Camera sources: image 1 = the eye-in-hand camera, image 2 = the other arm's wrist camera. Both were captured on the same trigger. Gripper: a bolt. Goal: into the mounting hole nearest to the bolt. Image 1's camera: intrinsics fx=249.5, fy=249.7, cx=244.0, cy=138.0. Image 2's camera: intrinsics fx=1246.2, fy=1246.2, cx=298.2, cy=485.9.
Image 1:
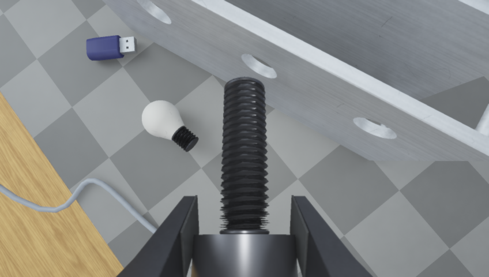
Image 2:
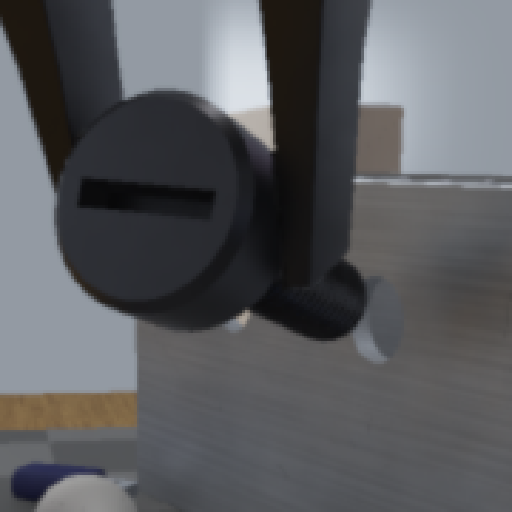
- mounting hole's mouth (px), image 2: [376, 319]
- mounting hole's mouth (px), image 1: [258, 66]
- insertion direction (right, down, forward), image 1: [0.50, -0.87, 0.05]
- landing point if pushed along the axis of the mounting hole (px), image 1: [259, 62]
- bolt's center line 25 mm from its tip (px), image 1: [244, 136]
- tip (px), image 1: [244, 87]
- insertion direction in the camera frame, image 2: [0.82, -0.13, 0.56]
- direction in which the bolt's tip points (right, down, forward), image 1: [0.00, -0.93, 0.37]
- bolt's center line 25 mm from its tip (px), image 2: [284, 276]
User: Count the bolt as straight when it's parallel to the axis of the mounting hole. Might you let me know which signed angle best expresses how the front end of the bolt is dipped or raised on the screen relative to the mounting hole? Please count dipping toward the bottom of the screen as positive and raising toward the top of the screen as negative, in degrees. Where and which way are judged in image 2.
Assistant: +12°
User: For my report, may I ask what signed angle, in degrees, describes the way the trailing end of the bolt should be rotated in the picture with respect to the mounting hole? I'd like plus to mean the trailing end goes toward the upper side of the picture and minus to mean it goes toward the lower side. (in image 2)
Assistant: -12°
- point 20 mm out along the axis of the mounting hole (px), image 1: [239, 101]
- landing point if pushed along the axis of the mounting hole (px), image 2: [376, 297]
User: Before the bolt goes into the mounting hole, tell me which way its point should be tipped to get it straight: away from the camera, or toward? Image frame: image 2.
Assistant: Toward
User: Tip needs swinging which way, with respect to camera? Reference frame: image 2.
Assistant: Toward the camera.
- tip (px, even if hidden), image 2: [328, 300]
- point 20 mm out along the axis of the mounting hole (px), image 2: [306, 324]
